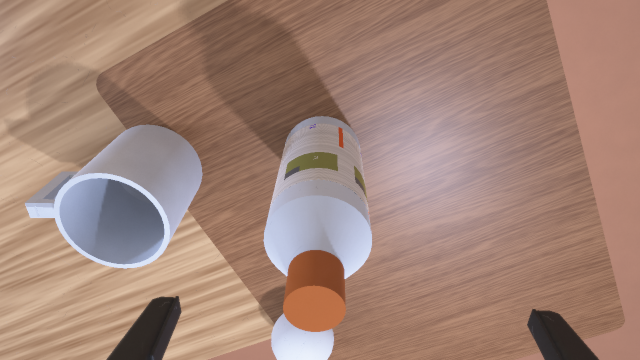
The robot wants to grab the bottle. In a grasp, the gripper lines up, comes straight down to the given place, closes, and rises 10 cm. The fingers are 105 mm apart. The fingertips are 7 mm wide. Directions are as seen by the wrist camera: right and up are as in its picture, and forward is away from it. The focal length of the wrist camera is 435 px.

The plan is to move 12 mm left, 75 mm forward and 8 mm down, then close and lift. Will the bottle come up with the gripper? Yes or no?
Yes

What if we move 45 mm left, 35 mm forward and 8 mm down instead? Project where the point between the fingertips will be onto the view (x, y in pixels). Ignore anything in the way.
(229, 303)

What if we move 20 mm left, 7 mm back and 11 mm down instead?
(287, 357)
